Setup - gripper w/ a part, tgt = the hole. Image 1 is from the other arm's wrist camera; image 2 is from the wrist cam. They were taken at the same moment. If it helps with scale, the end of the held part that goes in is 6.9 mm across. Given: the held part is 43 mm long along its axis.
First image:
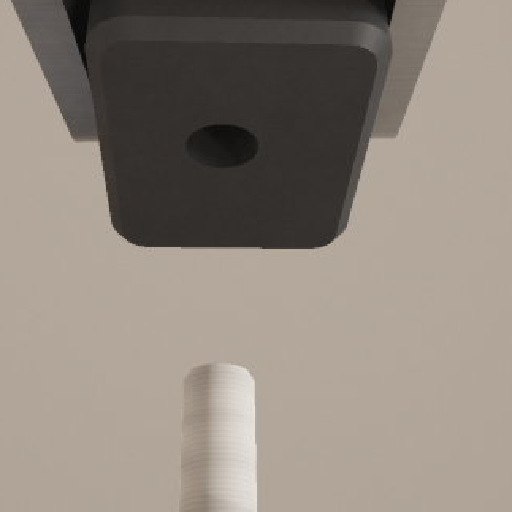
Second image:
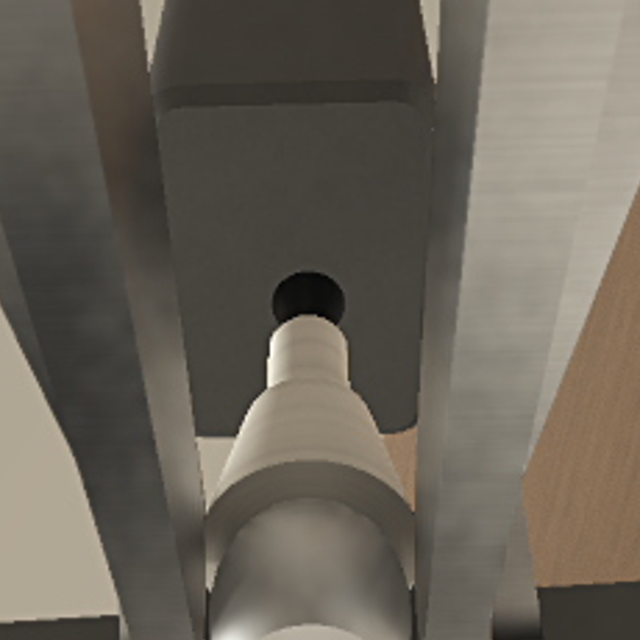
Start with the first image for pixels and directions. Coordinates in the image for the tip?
(218, 375)

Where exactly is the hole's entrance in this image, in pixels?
(222, 146)

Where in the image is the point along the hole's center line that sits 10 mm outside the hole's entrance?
(222, 228)

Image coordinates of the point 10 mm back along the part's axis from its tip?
(217, 484)

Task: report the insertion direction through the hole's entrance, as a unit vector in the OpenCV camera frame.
[-0.01, -0.79, 0.62]

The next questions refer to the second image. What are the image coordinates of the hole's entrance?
(308, 304)

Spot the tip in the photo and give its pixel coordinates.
(308, 346)

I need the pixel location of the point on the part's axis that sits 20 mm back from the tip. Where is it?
(309, 477)

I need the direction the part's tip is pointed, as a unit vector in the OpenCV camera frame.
[0.00, -0.67, 0.75]

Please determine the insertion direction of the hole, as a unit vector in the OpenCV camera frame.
[0.00, -0.66, 0.75]

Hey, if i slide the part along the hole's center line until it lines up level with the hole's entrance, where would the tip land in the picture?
(307, 234)

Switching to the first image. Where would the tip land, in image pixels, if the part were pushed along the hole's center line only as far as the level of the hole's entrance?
(219, 188)

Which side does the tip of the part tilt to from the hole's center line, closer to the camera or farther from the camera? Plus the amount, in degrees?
0°

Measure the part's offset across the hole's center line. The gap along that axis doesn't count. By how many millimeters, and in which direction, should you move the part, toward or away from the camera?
7.9 mm toward the camera

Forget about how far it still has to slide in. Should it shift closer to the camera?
Yes
